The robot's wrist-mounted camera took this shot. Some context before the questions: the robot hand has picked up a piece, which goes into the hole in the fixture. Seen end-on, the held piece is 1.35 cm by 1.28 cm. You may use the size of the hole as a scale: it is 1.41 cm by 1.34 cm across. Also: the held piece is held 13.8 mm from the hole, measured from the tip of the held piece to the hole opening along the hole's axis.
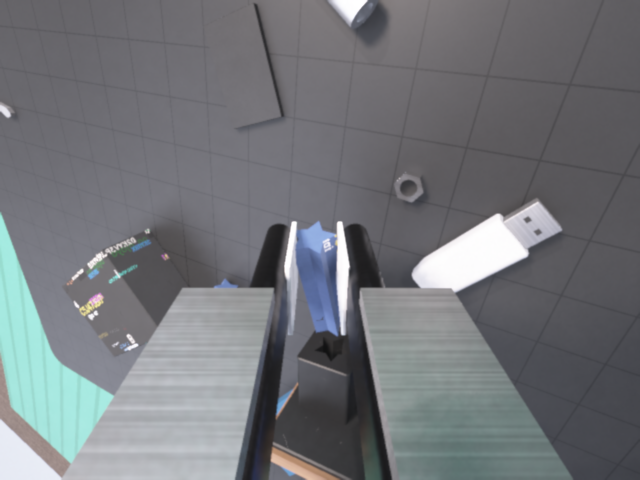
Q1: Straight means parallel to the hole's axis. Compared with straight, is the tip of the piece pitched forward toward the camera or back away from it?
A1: The tip is pitched back away from the camera.
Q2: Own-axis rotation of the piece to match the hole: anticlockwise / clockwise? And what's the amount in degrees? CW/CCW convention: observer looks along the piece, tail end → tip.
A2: clockwise, 25°
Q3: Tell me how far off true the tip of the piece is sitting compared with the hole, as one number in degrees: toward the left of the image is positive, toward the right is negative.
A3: -8°
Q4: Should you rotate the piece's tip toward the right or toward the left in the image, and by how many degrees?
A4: Toward the left, 8°
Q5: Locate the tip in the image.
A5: (330, 321)
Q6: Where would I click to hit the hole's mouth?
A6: (332, 347)
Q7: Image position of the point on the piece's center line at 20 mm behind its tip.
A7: (323, 289)
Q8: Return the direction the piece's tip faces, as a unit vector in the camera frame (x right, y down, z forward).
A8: [0.15, 0.71, 0.69]
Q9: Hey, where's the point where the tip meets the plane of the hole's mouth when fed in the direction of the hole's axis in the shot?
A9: (330, 348)
